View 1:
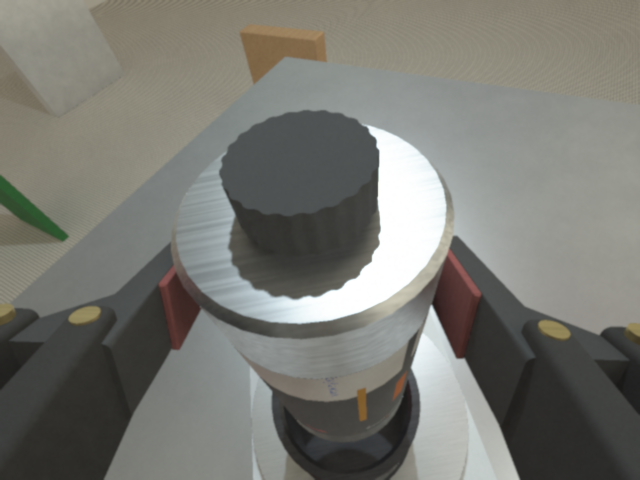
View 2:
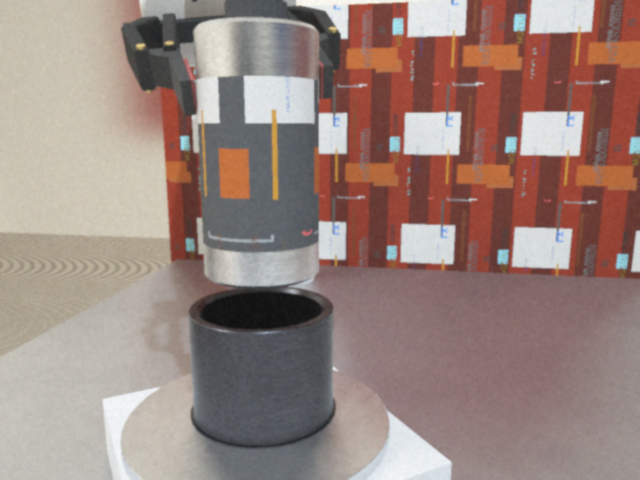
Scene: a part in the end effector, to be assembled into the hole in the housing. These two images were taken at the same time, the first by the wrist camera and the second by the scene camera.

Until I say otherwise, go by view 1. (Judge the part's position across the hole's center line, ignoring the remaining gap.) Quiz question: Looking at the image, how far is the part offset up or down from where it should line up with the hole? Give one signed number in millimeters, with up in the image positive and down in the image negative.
+5.5 mm

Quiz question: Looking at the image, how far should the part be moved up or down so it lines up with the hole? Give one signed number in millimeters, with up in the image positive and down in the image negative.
-5.5 mm
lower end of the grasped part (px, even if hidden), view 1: (341, 372)
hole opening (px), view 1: (344, 393)
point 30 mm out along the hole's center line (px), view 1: (340, 378)
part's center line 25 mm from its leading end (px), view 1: (338, 355)
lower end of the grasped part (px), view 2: (262, 273)
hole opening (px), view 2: (261, 306)
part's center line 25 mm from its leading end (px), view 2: (261, 229)
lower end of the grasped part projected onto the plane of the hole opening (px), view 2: (263, 309)
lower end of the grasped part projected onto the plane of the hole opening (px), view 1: (344, 383)
